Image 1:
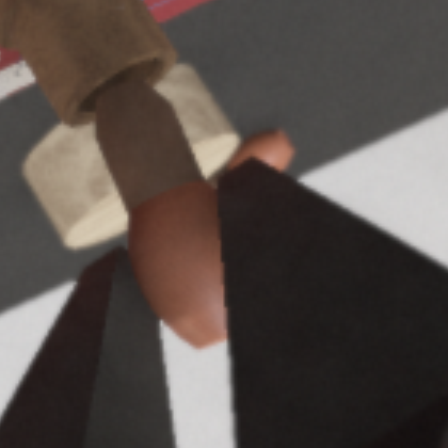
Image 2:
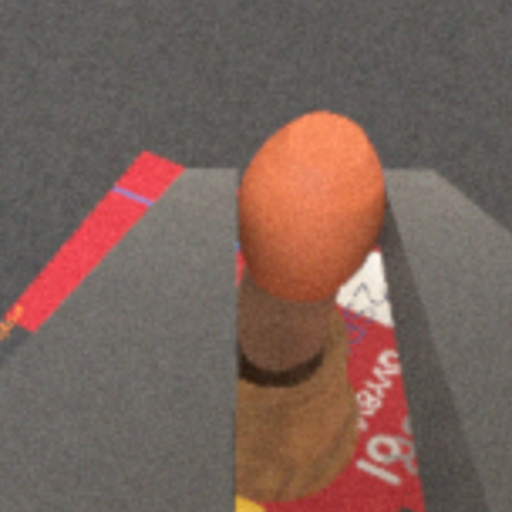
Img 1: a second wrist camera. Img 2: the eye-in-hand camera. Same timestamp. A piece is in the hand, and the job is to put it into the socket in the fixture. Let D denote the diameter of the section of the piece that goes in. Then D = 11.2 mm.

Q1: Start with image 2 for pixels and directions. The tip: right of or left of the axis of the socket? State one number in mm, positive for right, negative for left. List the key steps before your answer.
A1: Tip at (272, 347), socket at (273, 340)
Gap along the axis ≈ 0.7 mm
Pushed straight in, it lands at (272, 350)
Its miss has a component of 0.5 px left
Scale that way ≈ 8.47 px/mm
Offset = 0.5 / 8.47 = 0.1 mm
So: -0.1
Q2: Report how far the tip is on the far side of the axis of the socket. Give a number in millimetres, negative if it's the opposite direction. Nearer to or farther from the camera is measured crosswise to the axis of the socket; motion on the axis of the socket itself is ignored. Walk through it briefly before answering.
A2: Image 2: tip at (272, 347), socket at (273, 340)
Image 1: tip at (120, 90), socket at (120, 88)
Let g be the gap along the axis, d the offset away from image 2's camera, and s the offset to the right in image 2
s ≈ -0.1 mm
In image 2 it looks -0.8 mm out along the axis: 0.61 g + 0.8 d = -0.8
In image 1 it looks 0.2 mm out along the axis: 0.96 g + 0.28 d + 0.03 s = 0.2
Solving: g = 0.6 mm, d = -1.5 mm
So: -1.5
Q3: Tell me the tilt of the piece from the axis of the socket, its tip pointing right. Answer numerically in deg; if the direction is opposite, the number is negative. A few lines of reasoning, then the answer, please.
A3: Tip at (272, 347)
30 mm back along its center line: (319, 177)
If it were straight, that would be at (276, 172)
The difference has a component of 42.7 px right
At about 9.54 px/mm, that's 42.7 / 9.54 = 4.5 mm
Its tail end leans asin(4.5 / 30) = 9° that way, so its tip points left
So: -9
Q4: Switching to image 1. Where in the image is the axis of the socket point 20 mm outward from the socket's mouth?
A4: (199, 213)
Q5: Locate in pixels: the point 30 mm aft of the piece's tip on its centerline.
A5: (210, 298)
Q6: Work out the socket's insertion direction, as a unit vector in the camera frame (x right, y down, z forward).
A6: [-0.52, -0.82, 0.24]
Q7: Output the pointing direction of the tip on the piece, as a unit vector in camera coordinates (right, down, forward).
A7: [-0.39, -0.89, 0.22]
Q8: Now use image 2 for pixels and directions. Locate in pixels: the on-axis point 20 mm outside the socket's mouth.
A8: (275, 228)
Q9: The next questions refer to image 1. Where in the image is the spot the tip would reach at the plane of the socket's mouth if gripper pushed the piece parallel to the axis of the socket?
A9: (117, 86)
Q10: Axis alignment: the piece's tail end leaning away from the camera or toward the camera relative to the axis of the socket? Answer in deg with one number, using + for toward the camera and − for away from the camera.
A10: -1
